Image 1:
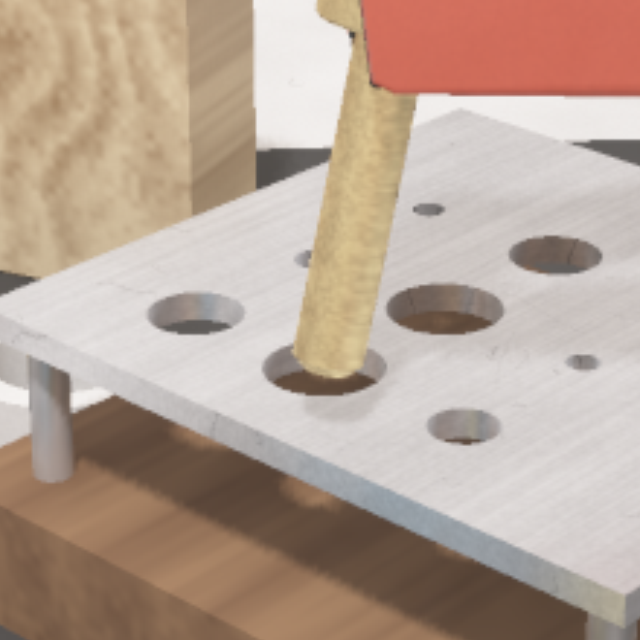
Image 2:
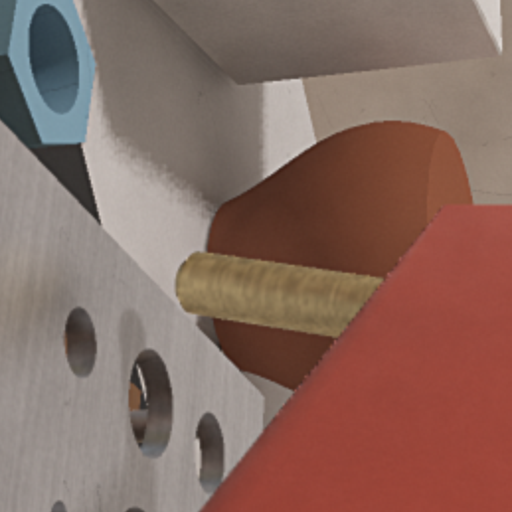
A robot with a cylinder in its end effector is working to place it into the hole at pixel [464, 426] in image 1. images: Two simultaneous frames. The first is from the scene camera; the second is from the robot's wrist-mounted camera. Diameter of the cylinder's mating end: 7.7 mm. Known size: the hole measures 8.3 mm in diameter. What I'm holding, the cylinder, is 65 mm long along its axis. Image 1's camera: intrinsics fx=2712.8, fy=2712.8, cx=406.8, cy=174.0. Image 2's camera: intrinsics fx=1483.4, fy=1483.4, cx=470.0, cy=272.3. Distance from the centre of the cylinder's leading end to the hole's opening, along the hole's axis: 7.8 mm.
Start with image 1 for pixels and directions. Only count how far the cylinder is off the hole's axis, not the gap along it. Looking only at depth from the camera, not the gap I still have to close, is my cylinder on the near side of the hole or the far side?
It's on the near side.
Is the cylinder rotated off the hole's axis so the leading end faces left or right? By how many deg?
Left, 11 degrees
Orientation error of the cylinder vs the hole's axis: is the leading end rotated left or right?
Left
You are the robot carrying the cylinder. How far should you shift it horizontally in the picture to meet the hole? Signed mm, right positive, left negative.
+14.8 mm
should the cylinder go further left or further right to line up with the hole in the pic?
further right
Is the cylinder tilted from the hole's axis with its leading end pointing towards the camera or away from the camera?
Towards
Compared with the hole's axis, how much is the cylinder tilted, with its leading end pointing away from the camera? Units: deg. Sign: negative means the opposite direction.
-10
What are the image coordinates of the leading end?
(325, 369)
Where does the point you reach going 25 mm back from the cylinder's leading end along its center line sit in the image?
(371, 142)
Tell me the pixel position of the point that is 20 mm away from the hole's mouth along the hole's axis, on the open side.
(467, 257)
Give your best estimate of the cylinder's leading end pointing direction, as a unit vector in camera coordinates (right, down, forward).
[-0.19, 0.96, 0.22]
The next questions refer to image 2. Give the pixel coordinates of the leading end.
(185, 281)
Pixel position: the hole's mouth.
(80, 342)
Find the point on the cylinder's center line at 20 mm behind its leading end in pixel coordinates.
(335, 304)
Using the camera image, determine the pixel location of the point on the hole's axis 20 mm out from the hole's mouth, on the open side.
(247, 329)
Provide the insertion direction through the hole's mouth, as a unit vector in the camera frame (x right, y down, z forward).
[-0.98, 0.08, 0.18]
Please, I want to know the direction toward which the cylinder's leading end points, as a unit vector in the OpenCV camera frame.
[-0.94, -0.13, 0.31]
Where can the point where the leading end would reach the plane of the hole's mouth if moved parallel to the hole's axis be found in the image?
(125, 286)
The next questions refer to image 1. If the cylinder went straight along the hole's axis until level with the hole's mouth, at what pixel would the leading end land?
(326, 434)
